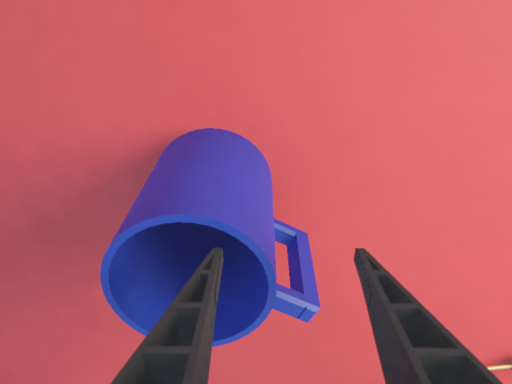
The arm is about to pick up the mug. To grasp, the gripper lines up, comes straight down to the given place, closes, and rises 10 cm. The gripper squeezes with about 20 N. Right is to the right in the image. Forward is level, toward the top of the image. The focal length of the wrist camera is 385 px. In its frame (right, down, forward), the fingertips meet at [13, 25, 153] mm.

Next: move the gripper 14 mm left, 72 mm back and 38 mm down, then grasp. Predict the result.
The fingers miss it, and close on air.
